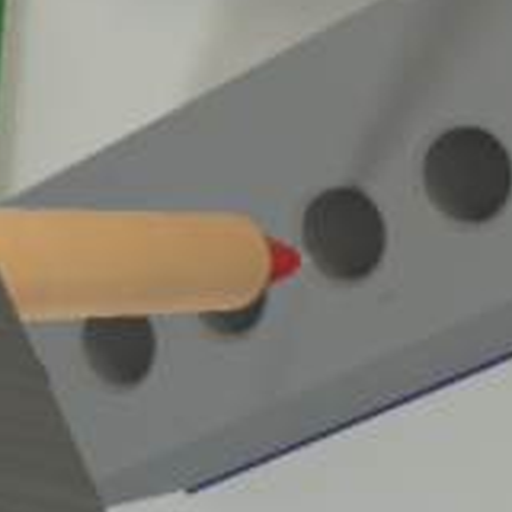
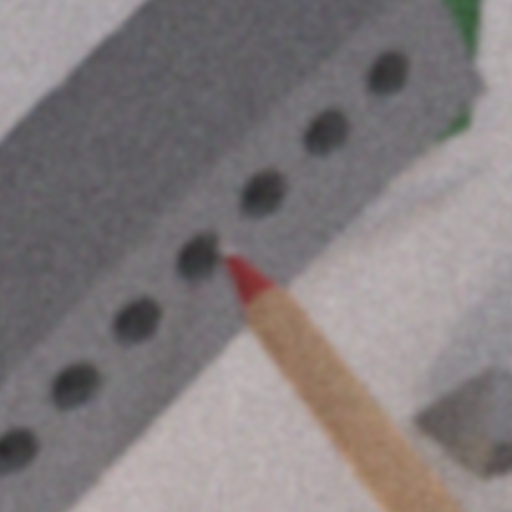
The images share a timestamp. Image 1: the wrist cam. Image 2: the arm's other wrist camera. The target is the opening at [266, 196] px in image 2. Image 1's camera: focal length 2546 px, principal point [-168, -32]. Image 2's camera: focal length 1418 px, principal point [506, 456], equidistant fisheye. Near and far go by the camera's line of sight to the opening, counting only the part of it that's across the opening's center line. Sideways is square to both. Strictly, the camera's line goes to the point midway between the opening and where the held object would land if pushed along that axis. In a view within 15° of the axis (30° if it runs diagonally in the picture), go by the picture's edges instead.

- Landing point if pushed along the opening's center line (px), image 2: [215, 239]
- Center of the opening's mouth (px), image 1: [222, 289]
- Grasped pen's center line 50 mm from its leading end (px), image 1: [62, 264]
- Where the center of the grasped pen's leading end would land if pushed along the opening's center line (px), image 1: [313, 259]
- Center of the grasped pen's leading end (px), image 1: [307, 260]
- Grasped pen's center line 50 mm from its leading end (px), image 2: [372, 446]

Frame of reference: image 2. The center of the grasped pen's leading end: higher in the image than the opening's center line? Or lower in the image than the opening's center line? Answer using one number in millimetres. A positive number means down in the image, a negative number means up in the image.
+10.2

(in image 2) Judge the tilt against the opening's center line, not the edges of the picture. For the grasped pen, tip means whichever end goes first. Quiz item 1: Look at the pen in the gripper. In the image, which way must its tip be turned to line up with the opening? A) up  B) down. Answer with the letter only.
B
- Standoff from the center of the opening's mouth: 1.1 mm

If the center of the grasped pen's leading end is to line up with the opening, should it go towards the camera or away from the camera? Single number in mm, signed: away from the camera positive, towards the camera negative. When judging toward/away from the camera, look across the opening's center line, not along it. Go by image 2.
+2.8

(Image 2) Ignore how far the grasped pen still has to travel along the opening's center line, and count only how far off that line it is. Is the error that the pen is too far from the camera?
No
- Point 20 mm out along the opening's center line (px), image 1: [104, 305]
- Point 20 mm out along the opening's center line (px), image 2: [339, 252]
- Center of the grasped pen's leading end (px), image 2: [219, 242]

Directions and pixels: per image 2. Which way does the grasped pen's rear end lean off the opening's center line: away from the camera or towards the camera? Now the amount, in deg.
Towards, 2 degrees

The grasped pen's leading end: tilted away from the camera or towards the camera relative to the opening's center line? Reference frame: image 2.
Away

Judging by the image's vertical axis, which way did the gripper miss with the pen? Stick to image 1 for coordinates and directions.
Up

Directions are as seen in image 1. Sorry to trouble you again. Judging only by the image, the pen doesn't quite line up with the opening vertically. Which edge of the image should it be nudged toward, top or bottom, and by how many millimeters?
Bottom, 1.8 mm
